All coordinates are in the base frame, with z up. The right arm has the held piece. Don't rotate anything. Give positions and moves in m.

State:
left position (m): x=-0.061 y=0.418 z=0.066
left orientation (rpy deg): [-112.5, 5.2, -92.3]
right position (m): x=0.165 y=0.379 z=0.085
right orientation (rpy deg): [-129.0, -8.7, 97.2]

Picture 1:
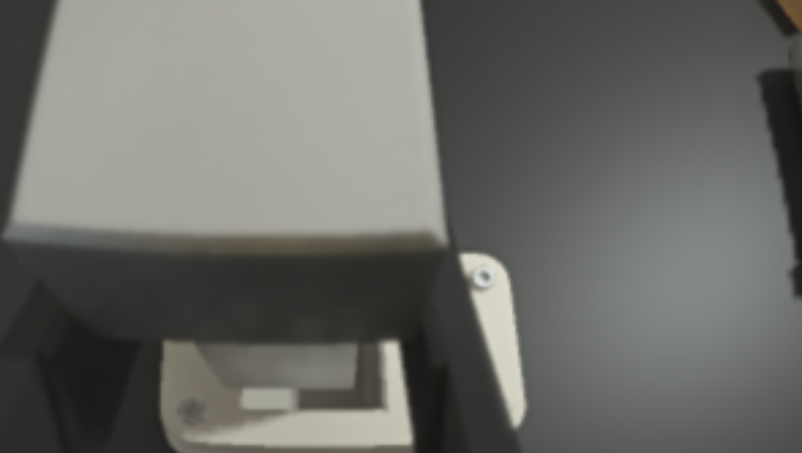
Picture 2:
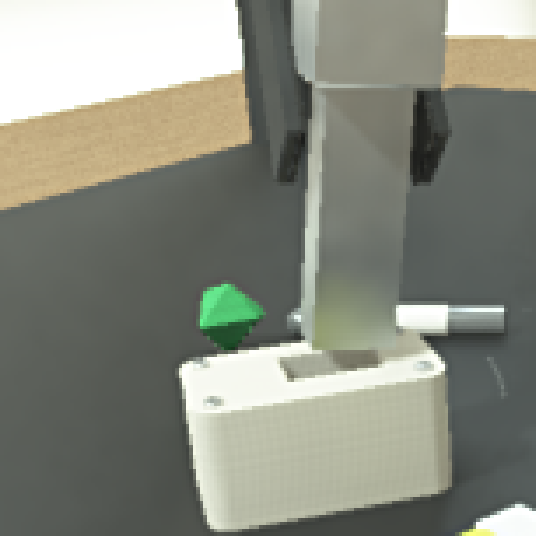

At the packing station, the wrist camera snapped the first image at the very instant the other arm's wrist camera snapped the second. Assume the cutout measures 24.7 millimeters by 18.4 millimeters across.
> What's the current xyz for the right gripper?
x=0.165 y=0.379 z=0.085
